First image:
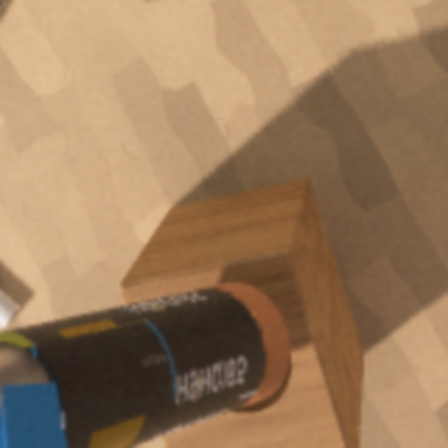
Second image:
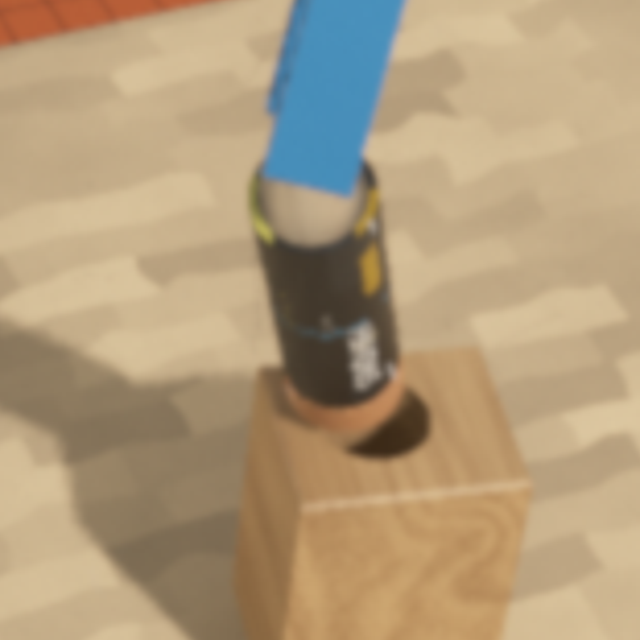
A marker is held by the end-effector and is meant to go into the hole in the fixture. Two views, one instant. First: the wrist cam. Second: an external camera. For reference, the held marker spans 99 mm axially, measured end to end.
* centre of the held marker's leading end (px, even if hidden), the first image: [244, 339]
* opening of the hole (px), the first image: [237, 356]
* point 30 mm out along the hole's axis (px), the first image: [213, 430]
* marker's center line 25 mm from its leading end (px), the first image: [167, 361]
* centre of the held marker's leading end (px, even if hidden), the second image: [345, 381]
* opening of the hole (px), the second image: [373, 417]
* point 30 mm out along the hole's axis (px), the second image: [393, 281]
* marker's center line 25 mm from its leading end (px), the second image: [333, 314]
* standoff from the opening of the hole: 5.5 mm
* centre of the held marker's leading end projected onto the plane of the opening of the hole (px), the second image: [342, 405]
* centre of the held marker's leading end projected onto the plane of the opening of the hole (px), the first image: [247, 328]
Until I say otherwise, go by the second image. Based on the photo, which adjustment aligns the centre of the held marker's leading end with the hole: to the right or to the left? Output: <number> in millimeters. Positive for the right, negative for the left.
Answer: 5.2
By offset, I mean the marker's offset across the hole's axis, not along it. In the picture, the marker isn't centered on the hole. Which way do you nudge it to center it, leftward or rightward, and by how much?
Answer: Rightward, 5.2 mm
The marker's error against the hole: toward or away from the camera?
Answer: Away
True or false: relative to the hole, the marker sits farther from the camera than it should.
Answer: True
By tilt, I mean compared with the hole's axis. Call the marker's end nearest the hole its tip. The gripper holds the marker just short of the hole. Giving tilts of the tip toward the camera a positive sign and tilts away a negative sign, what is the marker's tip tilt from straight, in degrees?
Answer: -23°
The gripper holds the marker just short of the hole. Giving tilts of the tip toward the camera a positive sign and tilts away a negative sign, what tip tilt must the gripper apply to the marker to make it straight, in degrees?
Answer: +23°
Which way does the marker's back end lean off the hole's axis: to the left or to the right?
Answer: left
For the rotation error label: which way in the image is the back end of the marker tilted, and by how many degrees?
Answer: Left, 7°
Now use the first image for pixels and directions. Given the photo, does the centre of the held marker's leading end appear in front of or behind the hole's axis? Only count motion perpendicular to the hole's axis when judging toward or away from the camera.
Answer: in front
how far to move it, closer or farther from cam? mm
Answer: farther, 5.5 mm
